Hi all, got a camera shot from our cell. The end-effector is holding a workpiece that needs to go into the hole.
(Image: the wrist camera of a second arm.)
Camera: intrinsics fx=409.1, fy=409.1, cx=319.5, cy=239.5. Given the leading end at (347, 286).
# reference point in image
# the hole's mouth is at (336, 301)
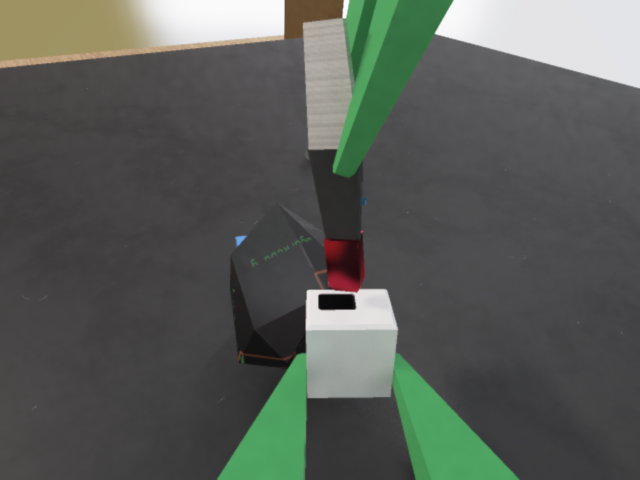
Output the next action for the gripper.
Swing the workpiece's rear end 5.9 deg right, pivoting on its leading end. Turn it 18.7 deg counterclockwise, as seen from its rear end. Move the workpiece 3.5 mm left. Then guide it straight in.

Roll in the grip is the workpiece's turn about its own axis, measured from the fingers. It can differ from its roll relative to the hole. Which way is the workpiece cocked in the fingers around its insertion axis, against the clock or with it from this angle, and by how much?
With the clock, 31.8°

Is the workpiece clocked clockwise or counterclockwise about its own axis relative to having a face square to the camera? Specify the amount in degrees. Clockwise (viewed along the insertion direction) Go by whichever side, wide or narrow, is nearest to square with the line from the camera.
17.2 deg clockwise
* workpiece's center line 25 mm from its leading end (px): (341, 219)
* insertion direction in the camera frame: [0.00, 0.89, 0.46]
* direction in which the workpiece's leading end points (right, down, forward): [0.10, 0.88, 0.46]
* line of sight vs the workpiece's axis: 55.9 deg
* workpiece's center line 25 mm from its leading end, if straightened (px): (350, 219)
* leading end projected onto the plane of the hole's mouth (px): (347, 302)
